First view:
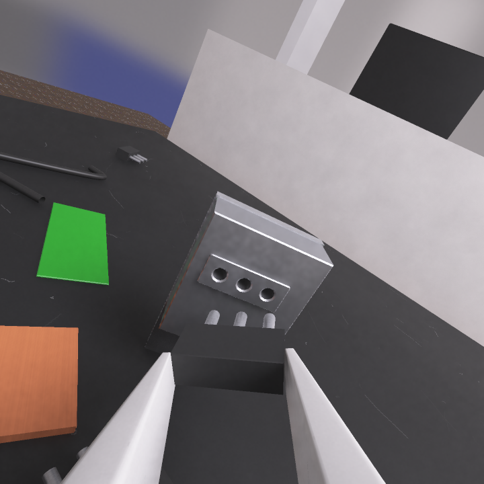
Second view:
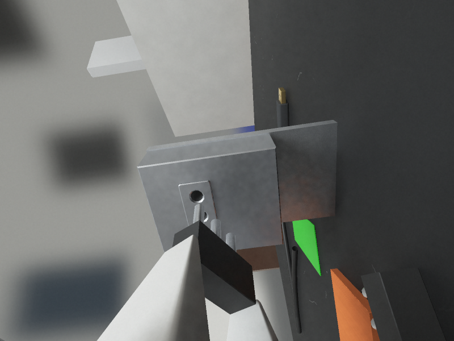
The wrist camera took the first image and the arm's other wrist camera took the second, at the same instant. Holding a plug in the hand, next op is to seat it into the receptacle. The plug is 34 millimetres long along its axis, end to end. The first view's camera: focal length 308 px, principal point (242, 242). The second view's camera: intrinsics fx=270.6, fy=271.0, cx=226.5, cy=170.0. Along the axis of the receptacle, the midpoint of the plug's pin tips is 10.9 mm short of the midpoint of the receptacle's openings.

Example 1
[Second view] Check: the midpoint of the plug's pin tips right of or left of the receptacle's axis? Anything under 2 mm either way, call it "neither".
Right

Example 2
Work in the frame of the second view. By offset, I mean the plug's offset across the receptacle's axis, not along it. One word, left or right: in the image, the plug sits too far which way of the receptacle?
right

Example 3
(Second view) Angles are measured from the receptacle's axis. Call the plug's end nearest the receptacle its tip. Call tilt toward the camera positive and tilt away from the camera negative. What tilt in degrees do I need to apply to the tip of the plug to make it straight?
-10.3°

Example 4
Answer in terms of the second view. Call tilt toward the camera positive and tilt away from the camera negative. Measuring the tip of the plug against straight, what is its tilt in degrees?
+10.3°

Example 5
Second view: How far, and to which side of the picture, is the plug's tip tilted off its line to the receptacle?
1.8° to the left

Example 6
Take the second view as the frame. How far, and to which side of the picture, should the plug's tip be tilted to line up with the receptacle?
1.8° to the right

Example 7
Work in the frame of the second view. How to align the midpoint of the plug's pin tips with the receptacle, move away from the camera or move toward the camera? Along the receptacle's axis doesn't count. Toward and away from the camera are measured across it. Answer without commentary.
Away

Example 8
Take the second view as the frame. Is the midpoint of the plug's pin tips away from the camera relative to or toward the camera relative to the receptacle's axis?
Toward

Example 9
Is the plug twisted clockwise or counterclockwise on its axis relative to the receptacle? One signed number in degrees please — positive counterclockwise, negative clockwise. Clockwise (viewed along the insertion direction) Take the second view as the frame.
28.1
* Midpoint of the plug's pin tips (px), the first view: (241, 316)
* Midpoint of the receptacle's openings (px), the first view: (244, 285)
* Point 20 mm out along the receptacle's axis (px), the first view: (245, 312)
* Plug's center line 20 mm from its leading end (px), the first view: (233, 346)
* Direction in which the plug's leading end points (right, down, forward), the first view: [0.15, -0.33, 0.93]
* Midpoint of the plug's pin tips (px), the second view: (215, 222)
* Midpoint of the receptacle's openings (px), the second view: (201, 216)
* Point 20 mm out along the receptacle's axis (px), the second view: (197, 241)
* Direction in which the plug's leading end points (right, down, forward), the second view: [-0.02, -0.58, 0.82]
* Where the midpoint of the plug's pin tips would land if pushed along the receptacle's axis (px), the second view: (216, 209)
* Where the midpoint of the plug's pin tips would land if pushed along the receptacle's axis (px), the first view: (241, 301)

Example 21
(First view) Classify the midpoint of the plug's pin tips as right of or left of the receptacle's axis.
Left
